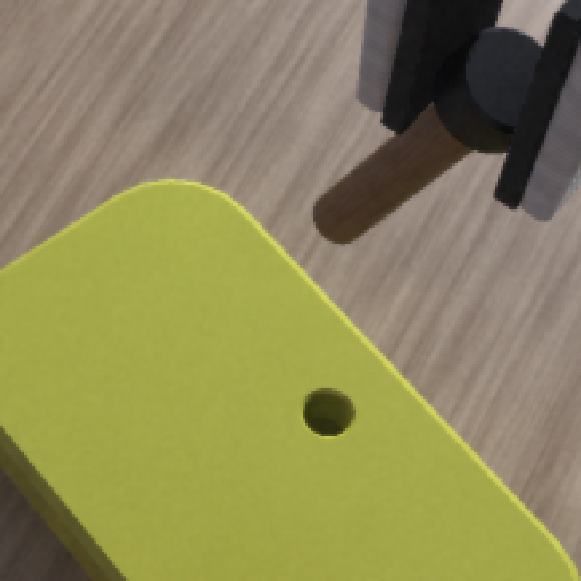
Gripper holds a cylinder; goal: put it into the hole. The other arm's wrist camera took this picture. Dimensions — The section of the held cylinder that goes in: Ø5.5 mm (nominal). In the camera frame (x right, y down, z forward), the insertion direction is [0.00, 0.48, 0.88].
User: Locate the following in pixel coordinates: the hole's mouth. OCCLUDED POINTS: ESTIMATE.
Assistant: [327, 413]

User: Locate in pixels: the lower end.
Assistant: [336, 219]

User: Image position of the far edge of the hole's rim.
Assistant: [332, 392]

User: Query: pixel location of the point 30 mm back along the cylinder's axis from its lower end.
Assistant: [480, 104]

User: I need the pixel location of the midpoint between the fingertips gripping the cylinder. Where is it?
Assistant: [491, 117]

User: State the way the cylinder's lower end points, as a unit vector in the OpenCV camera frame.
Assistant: [-0.29, 0.27, 0.92]

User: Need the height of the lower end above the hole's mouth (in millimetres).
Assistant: 45.4 mm

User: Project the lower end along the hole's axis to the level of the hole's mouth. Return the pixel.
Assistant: [294, 422]

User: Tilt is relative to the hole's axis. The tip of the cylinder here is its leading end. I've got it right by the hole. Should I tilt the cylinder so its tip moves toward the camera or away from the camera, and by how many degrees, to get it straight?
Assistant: Tip toward the camera, 8°

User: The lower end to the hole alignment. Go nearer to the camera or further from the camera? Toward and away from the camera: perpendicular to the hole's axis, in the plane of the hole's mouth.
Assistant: Further

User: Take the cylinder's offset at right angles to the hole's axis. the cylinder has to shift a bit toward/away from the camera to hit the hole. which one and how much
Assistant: away, 2.1 mm

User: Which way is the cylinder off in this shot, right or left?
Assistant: It's off to the left.

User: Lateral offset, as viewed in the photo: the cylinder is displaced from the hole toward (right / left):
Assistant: Left

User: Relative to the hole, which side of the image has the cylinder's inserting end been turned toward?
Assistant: Left

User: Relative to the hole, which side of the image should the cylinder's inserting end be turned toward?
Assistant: Right
